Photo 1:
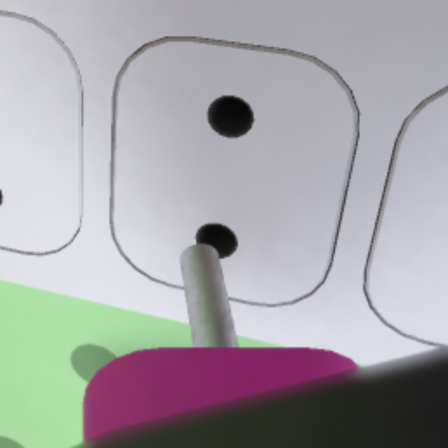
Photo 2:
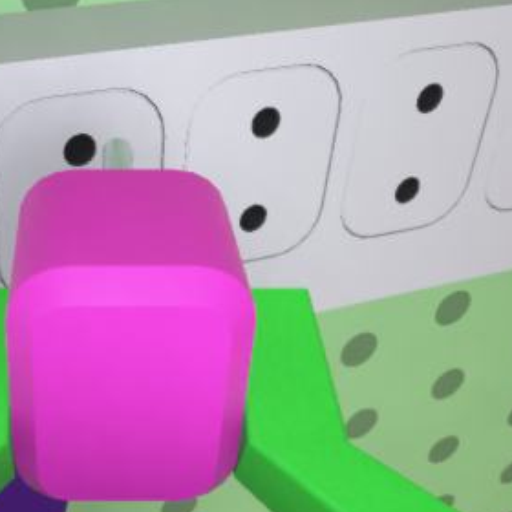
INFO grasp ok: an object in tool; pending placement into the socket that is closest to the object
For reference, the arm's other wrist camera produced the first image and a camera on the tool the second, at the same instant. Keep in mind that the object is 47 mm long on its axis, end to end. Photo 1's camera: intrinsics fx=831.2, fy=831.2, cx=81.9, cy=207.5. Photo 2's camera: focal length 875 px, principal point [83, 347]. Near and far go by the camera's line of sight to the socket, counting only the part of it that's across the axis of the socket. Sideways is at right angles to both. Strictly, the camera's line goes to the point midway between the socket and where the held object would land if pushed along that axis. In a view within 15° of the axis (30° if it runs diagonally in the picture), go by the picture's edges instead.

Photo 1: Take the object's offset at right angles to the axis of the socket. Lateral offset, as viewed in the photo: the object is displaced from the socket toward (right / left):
Right

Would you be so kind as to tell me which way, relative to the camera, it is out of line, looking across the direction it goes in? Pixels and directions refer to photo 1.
Away from the camera

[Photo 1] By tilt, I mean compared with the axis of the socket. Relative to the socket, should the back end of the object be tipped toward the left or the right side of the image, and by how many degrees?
Toward the left side, 20 degrees

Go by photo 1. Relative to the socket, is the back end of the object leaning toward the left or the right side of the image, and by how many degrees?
Toward the right side, 20 degrees

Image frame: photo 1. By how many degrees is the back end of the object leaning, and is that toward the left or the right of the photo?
20°, toward the right.
